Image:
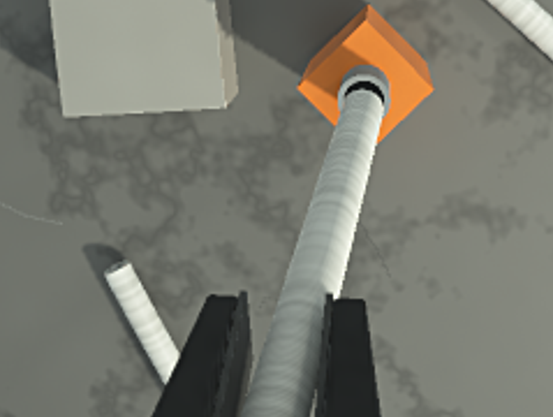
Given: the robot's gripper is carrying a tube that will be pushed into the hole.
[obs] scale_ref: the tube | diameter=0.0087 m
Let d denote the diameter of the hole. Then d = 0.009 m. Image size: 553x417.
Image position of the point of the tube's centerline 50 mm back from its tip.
(324, 243)

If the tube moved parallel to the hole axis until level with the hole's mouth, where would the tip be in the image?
(363, 101)

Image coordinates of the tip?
(363, 108)

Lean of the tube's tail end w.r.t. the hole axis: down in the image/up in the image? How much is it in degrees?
down, 15°

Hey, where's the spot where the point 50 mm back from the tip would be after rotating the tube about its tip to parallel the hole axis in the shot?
(356, 171)

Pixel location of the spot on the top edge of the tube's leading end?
(362, 89)

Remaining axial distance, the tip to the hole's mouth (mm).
Can't tell exactly from nearly end-on: about 1 to 23 mm. A look from the side would help.

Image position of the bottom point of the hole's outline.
(364, 121)

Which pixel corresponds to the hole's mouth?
(363, 101)

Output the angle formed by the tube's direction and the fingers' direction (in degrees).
7°
